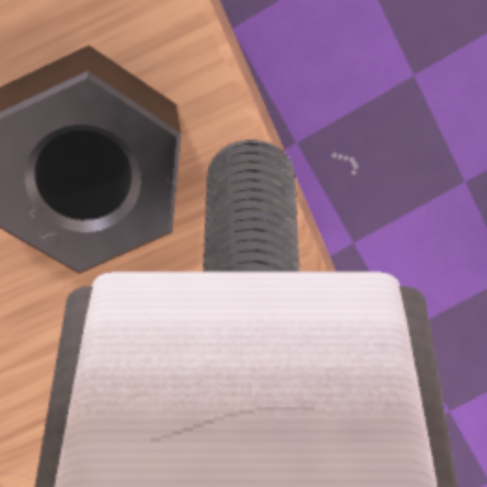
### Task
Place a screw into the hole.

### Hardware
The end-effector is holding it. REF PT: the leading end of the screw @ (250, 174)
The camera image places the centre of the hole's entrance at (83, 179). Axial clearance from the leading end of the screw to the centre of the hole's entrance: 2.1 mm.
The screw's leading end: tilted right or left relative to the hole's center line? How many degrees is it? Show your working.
Leading end at (250, 174)
10 mm back along its center line: (251, 248)
If it were straight, that would be at (265, 223)
The difference has a component of 15.5 px left
At about 12.33 px/mm, that's 15.5 / 12.33 = 1.3 mm
Its rear end leans asin(1.3 / 10) = 7° that way, so its leading end points right
=> right, 7 deg
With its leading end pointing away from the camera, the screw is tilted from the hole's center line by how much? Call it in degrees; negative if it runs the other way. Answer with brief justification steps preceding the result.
If it were straight, the screw would be seen about 23° from end-on
It's seen about 36° from end-on
Its rear end leans 36 - 23 = 13° away from the camera, so its leading end points towards the camera
=> -13
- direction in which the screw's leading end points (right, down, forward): [0.00, -0.72, 0.69]
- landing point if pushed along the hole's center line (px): (248, 166)
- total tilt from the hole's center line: 15 deg
